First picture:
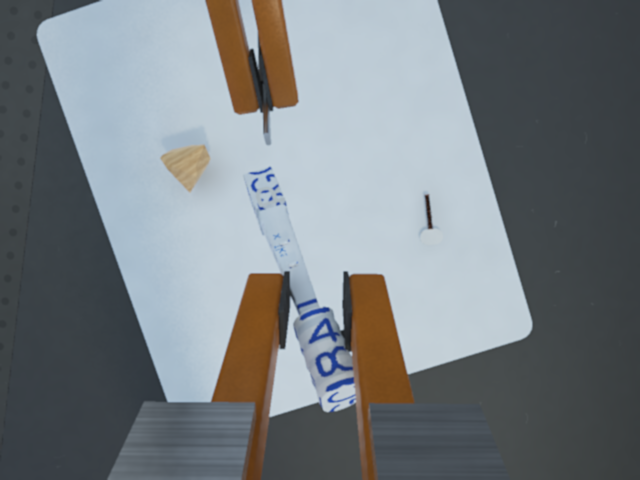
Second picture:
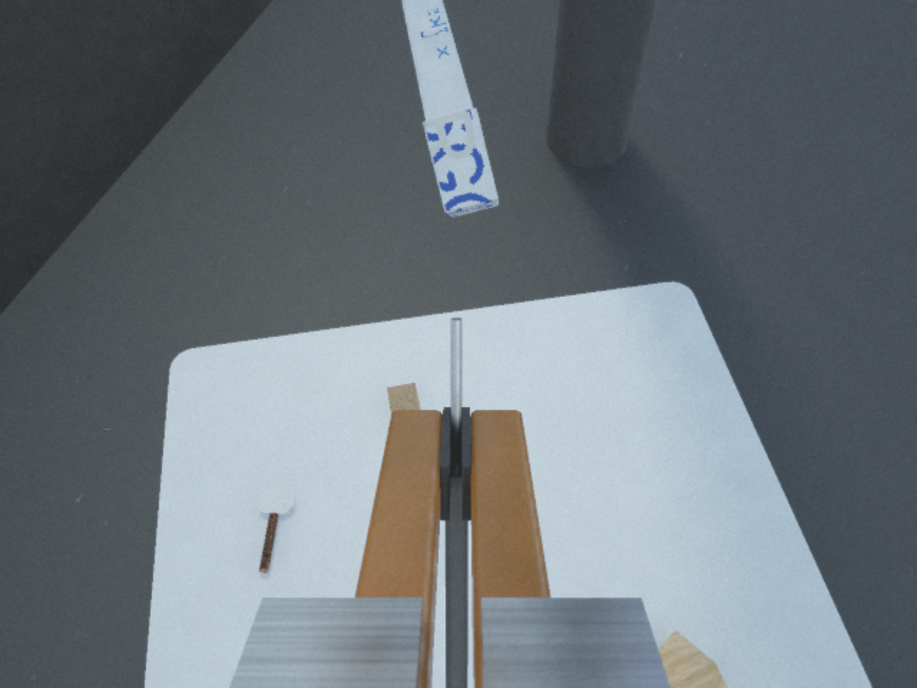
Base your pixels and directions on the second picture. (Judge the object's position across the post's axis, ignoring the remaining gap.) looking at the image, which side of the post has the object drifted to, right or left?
right

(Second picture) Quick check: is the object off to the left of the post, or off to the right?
It's off to the right.

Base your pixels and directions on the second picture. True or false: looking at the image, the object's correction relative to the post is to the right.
False

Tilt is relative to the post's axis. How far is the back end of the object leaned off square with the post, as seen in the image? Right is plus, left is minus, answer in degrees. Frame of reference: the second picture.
-14.0°

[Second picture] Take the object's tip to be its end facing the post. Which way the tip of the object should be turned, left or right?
It should be turned to the left.

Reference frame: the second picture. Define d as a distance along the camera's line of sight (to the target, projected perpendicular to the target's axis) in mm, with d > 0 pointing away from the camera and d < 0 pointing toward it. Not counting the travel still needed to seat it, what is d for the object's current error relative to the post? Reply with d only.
1

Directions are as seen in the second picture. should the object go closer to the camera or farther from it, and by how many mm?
closer to the camera, 1 mm
